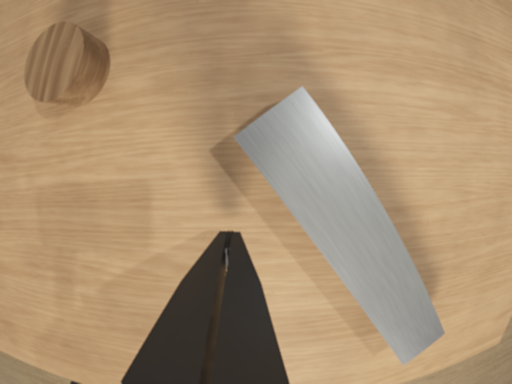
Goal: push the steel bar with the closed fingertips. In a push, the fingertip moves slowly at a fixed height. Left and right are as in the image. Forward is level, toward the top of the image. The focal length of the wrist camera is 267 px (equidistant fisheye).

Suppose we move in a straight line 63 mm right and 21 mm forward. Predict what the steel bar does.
It slides, and turns clockwise by about 15° (seen from above).
